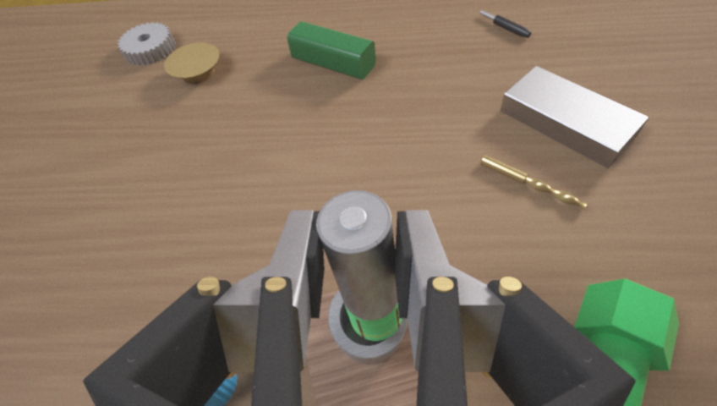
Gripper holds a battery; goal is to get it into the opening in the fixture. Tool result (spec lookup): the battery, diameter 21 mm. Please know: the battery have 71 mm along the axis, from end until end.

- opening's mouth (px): (367, 316)
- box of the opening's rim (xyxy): [339, 288, 395, 345]
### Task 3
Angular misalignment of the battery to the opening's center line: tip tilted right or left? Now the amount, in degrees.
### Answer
right, 5°
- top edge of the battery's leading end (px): (376, 291)
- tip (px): (376, 315)
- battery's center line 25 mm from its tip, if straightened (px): (376, 303)
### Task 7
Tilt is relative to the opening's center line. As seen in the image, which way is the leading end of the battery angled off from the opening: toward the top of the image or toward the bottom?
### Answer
bottom
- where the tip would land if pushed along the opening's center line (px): (376, 317)
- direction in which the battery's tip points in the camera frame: [0.12, 0.58, 0.81]
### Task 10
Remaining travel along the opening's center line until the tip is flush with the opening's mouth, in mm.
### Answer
Can't tell exactly from nearly end-on: about 0 to 18 mm. A look from the side would help.
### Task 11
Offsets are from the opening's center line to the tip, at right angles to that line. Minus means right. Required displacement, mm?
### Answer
4 mm
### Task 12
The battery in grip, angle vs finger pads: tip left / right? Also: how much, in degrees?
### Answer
right, 7°
